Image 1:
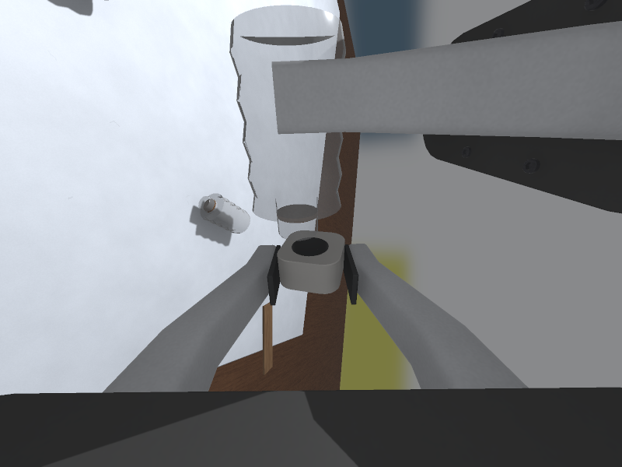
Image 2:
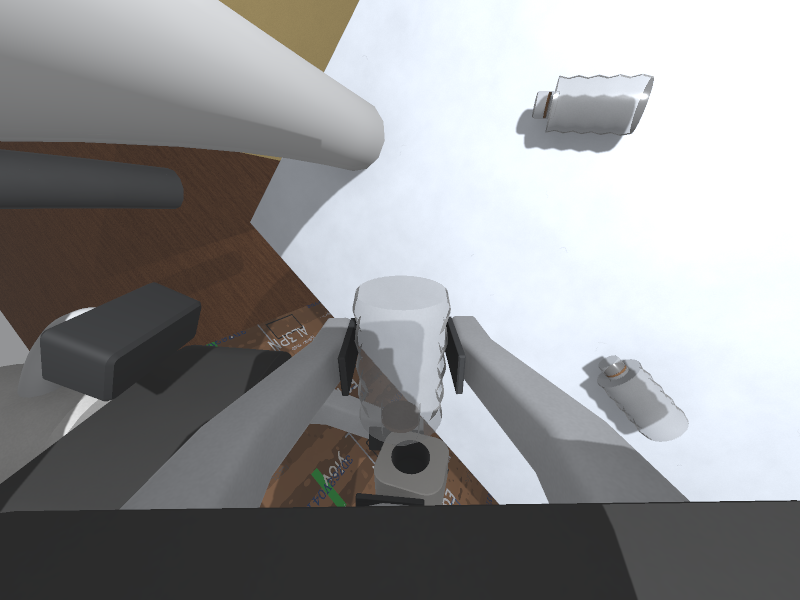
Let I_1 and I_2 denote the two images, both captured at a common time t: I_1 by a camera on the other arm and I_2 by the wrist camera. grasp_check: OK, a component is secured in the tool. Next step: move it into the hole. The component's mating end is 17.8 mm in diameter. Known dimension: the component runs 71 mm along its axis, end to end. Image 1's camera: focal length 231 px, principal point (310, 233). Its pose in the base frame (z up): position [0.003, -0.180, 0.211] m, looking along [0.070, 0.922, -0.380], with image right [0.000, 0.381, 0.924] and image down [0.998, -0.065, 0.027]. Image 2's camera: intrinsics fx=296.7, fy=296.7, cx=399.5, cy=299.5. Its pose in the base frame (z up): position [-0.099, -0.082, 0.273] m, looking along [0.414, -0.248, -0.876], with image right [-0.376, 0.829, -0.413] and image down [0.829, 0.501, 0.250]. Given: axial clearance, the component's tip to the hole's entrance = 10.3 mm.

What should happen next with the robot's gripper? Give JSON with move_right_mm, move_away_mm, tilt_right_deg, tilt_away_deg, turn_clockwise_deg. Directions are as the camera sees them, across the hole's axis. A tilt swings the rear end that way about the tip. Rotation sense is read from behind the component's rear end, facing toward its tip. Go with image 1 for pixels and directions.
{"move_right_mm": 5.2, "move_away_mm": 4.6, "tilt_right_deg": 0, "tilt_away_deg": -1, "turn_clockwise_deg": 0}
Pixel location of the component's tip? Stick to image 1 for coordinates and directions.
(298, 232)
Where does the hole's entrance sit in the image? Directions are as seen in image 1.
(310, 246)
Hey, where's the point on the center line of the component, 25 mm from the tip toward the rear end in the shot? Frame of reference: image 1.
(295, 176)
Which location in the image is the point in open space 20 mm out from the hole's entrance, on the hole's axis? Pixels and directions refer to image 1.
(308, 207)
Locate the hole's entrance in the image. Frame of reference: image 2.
(410, 456)
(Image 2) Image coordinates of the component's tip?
(400, 430)
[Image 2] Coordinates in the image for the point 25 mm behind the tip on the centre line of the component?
(400, 388)
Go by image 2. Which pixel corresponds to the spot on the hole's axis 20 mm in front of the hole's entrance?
(410, 423)
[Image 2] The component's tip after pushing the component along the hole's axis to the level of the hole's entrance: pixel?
(400, 446)
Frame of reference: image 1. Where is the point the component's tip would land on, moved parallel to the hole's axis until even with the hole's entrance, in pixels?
(299, 251)
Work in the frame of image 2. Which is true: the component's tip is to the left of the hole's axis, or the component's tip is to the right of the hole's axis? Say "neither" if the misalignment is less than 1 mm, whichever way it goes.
Left
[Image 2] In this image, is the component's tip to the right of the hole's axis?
No
